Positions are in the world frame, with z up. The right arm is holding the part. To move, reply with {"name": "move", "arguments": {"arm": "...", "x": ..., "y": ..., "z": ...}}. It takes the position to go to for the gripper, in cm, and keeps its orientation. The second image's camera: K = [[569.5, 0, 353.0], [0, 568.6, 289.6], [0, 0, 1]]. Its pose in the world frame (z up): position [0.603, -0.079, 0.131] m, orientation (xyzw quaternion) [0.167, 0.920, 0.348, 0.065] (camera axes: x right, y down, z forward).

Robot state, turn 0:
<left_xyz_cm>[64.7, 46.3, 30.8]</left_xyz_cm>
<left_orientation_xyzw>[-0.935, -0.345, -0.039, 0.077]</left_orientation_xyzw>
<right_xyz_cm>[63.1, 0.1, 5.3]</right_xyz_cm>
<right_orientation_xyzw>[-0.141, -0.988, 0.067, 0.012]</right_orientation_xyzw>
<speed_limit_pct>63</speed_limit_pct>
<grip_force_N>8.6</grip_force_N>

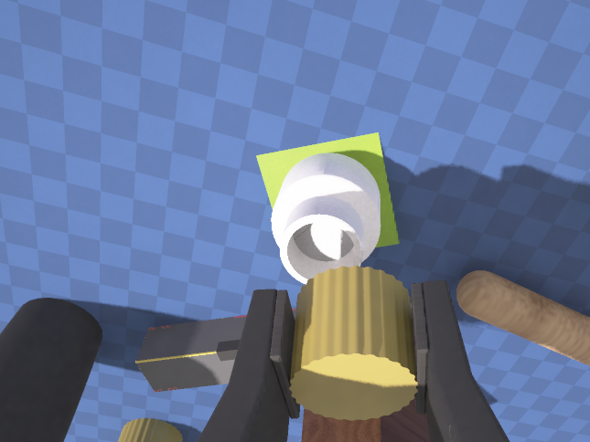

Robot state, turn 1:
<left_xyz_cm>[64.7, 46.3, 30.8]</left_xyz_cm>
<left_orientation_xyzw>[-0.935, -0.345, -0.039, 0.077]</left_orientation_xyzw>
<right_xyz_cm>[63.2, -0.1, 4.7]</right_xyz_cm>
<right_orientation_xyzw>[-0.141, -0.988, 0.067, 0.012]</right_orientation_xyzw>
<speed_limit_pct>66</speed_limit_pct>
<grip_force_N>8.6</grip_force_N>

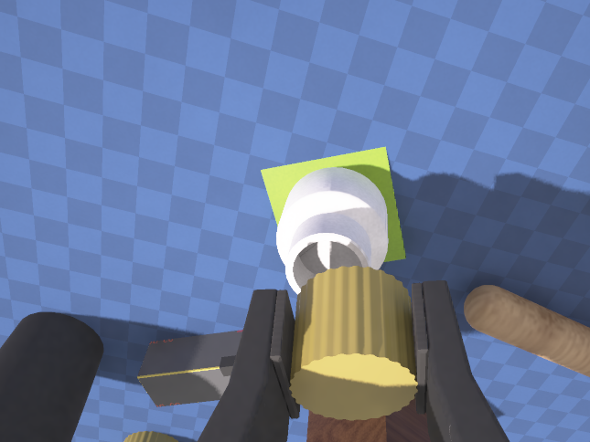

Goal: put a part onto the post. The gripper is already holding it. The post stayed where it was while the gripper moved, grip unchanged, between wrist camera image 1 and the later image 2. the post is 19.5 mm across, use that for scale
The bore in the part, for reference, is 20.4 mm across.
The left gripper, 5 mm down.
{"name": "move", "arguments": {"arm": "left", "x": 64.7, "y": 46.3, "z": 30.3}}
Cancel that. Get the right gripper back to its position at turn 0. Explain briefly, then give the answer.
Now at [63.2, -0.1, 4.7]
Move by [-0.1, 0.2, 0.6]
x: 63.2 - 0.1 = 63.1
y: -0.1 + 0.2 = 0.1
z: 4.7 + 0.6 = 5.3
Final answer: {"name": "move", "arguments": {"arm": "right", "x": 63.1, "y": 0.1, "z": 5.3}}
